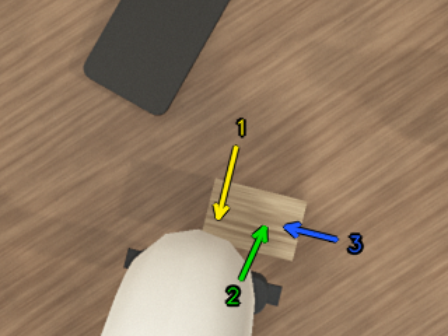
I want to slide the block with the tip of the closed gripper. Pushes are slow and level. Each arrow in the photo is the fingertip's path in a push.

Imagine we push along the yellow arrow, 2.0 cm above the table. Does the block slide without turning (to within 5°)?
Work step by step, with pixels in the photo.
The push goes from (236, 147) to (218, 217).
In the photo, it goes mostly down.
The center of mass is at (254, 219).
The push's line passes left of the center of mass.
Pushing down, left of the center of mass, turns it counterclockwise.
Answer: No
